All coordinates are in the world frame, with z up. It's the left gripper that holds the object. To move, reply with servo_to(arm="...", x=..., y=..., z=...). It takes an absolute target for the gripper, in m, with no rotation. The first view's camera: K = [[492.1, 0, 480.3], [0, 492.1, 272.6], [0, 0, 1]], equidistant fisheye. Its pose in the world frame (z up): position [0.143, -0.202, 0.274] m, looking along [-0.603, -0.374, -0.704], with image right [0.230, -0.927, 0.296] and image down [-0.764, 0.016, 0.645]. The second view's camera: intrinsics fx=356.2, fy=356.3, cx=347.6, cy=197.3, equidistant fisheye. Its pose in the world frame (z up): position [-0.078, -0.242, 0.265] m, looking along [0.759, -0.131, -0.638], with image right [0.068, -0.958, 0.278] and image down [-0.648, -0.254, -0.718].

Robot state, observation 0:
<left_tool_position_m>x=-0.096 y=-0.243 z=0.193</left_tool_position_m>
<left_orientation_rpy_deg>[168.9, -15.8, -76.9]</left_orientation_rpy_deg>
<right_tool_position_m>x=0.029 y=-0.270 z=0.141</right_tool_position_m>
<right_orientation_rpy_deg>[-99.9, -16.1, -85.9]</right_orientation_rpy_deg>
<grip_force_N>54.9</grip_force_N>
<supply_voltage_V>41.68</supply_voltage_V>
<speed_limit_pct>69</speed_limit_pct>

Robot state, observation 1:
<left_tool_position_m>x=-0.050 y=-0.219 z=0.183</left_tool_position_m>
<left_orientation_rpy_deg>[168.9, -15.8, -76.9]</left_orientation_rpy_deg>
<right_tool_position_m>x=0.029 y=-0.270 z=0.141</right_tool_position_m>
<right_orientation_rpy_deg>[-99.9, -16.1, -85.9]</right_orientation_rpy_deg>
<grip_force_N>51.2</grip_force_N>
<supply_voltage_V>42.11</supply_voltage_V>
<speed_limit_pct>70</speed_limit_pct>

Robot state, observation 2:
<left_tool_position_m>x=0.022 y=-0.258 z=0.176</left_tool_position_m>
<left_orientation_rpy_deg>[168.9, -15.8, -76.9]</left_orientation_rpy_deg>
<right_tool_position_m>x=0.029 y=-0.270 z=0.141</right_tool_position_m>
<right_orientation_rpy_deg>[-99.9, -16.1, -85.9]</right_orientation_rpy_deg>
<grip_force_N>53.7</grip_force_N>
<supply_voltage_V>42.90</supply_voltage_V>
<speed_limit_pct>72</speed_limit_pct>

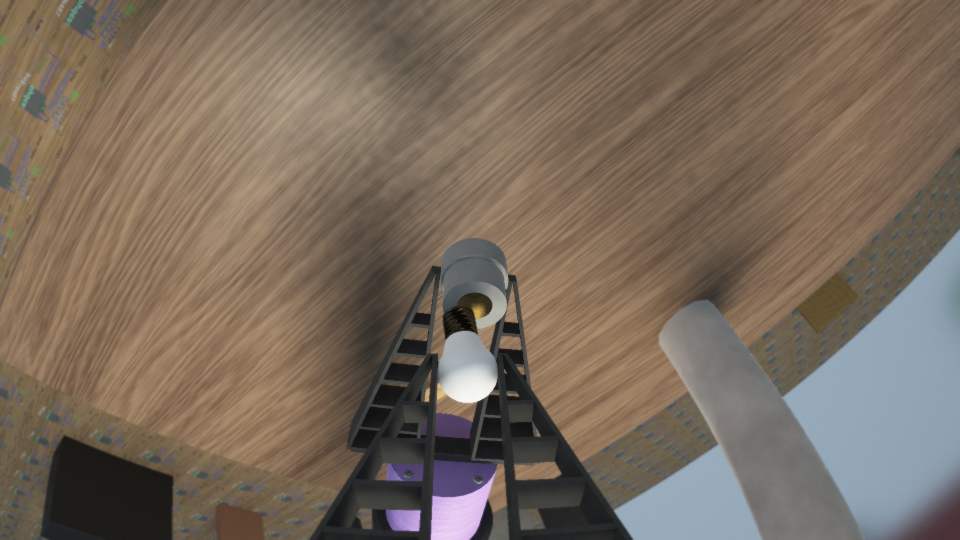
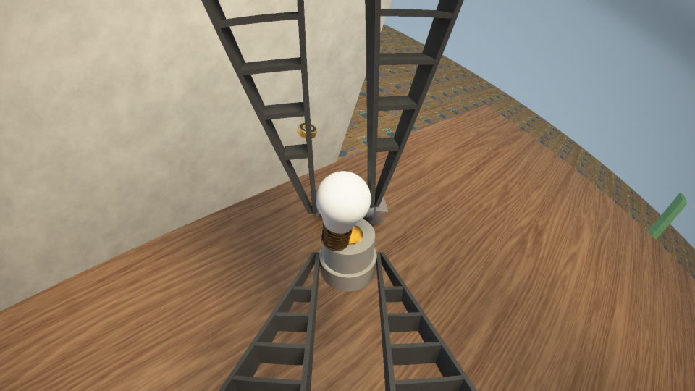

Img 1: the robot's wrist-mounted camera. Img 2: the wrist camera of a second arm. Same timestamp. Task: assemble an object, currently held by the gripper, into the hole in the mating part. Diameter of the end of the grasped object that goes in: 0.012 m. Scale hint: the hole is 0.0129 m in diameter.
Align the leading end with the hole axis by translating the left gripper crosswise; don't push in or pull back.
servo_to(arm="left", x=0.027, y=-0.263, z=0.177)
